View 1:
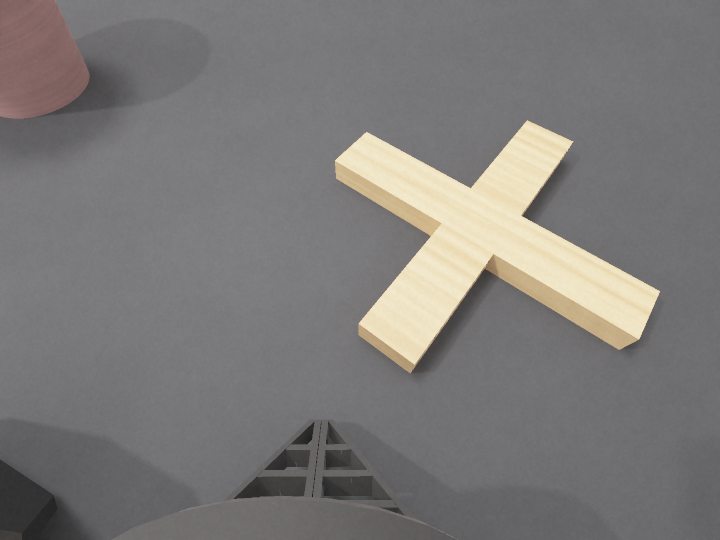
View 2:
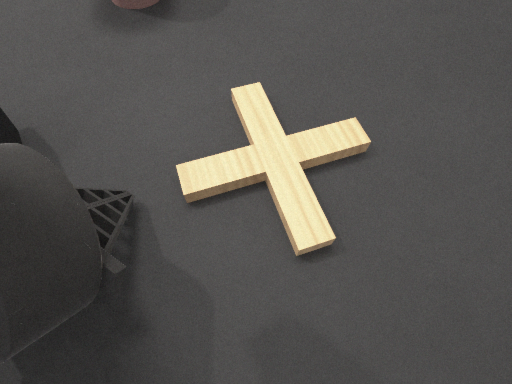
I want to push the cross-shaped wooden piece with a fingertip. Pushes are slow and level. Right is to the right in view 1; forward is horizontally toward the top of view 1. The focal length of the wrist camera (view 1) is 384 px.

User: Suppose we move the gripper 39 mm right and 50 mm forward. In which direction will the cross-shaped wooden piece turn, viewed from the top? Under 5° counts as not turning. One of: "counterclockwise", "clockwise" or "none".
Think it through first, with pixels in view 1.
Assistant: The push goes from (321, 427) to (438, 278).
In view 1, it goes mostly up.
The center of mass is at (477, 227).
The push's line passes through the center of mass.
Pushing up, through the center of mass, slides it with almost no turn.
Answer: none
